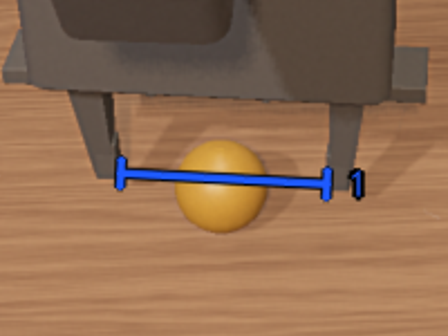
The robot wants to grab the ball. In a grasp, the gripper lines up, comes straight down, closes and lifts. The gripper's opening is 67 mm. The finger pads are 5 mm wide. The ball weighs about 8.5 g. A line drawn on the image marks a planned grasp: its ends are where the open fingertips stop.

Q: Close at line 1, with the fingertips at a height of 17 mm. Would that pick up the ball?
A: Yes
